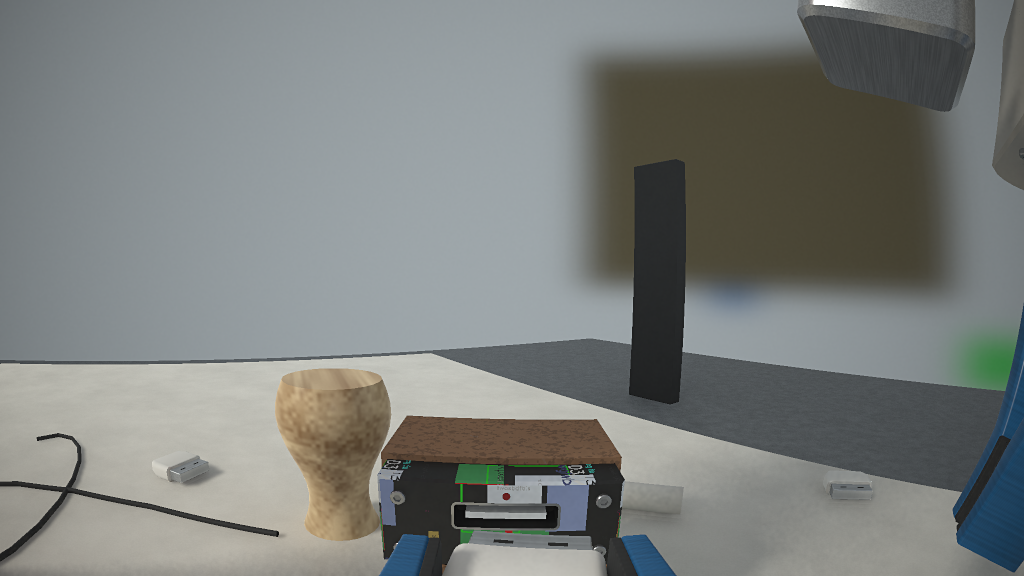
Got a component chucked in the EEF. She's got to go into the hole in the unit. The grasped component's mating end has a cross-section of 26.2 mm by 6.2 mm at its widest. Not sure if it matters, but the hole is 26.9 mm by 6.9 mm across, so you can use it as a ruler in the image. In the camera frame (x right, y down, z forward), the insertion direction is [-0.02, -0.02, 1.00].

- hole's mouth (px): (505, 517)
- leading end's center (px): (531, 545)
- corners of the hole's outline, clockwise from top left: (453, 504), (558, 505), (557, 528), (454, 526)
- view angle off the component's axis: 28.3°
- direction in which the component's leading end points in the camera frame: [0.10, 0.05, 0.99]
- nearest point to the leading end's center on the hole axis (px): (506, 554)
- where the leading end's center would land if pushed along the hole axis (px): (527, 509)

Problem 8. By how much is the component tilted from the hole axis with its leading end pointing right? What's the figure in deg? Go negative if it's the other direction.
6.6

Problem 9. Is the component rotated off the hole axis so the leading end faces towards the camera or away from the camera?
away

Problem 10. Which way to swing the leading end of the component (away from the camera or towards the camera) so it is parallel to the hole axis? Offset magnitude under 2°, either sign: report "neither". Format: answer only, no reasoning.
towards

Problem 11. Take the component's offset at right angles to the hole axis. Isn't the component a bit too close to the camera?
Yes

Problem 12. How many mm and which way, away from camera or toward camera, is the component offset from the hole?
2.0 mm toward the camera.
